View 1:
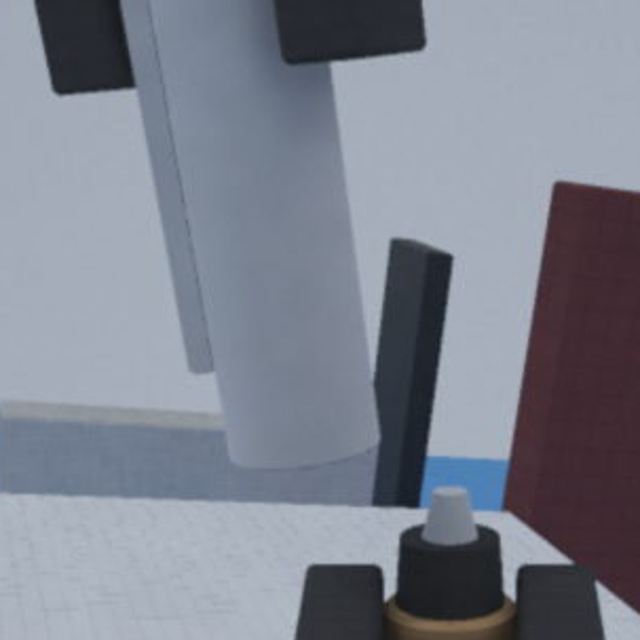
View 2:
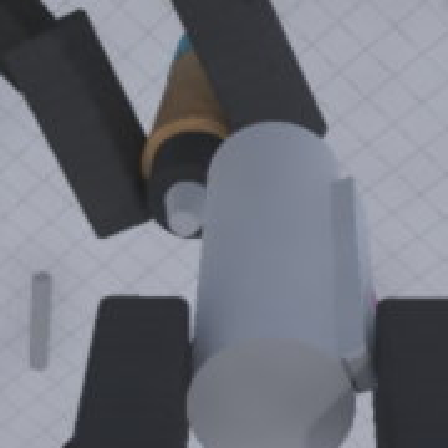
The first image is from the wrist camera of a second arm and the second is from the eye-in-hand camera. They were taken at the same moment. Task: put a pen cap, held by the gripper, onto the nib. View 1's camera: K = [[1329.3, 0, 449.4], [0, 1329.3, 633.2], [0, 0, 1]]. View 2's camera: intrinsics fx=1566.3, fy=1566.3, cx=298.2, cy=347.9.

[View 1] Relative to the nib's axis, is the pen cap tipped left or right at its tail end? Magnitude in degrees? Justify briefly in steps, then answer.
Leading end at (305, 450)
30 mm back along its center line: (258, 143)
If it were straight, that would be at (293, 141)
The difference has a component of 34.9 px left
At about 10.57 px/mm, that's 34.9 / 10.57 = 3.3 mm
Its tail end leans asin(3.3 / 30) = 6° that way, so its leading end points right
Final answer: left, 6°
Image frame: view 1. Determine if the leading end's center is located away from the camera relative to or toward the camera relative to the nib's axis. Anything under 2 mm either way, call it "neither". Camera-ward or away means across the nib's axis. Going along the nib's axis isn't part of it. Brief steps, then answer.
View 1: leading end at (305, 450), nib at (449, 490)
View 2: leading end at (274, 182), nib at (183, 223)
Let g be the gap along the axis, d the offset away from view 1's camera, and s the offset to the right in view 1
s ≈ -15.1 mm
In view 1 it looks 4.2 mm out along the axis: 0.96 g + 0.27 d + 0.01 s = 4.2
In view 2 it looks 8.9 mm across the axis (right is positive): 0.7 d - 0.71 s = 8.9
Solving: g = 5.3 mm, d = -2.6 mm
Final answer: toward
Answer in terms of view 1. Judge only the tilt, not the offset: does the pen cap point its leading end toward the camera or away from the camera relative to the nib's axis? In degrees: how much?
away, 1°
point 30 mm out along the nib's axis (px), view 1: (449, 197)
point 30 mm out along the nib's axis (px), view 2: (143, 371)
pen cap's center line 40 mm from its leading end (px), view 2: (271, 374)
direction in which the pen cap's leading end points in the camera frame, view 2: [-0.01, -0.55, 0.84]
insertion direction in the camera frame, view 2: [0.08, -0.60, 0.80]
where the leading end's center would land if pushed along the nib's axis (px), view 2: (278, 159)
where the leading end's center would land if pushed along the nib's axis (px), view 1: (307, 499)
